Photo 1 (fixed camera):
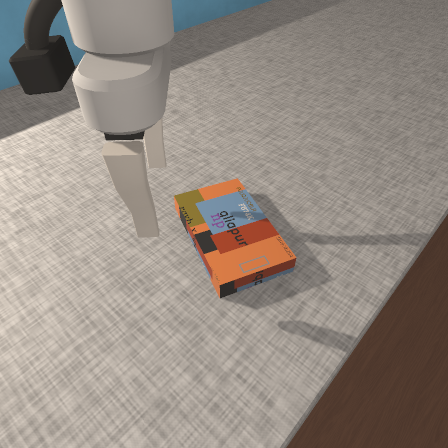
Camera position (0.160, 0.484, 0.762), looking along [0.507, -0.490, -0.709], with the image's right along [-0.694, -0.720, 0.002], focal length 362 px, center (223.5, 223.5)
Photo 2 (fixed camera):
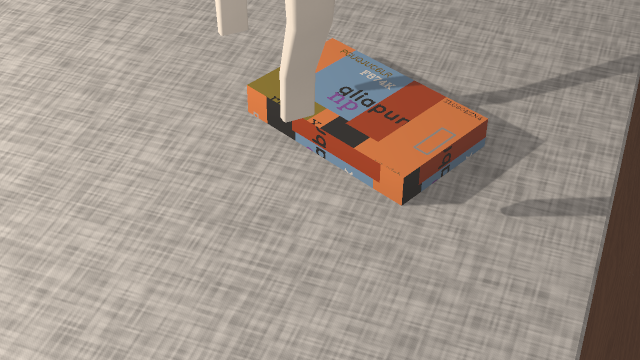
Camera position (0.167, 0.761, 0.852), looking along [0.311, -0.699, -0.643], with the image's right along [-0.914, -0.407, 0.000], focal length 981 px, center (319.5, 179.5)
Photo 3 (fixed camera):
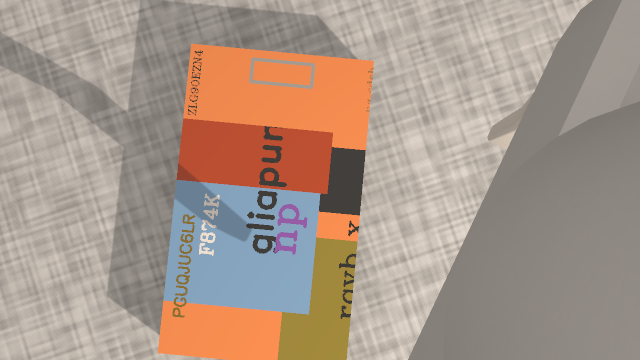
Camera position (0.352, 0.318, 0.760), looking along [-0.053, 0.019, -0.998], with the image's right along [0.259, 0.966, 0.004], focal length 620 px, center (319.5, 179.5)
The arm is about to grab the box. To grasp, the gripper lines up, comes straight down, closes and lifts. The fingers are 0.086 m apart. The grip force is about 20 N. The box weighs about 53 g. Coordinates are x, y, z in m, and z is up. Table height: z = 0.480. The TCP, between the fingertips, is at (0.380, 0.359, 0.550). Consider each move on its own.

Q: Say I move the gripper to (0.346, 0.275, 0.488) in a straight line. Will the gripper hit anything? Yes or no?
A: Yes

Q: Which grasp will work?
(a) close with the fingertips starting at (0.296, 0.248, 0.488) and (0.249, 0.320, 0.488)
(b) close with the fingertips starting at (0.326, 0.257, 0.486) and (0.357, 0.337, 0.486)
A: (b)

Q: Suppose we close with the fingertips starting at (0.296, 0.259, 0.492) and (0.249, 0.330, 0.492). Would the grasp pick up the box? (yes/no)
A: no
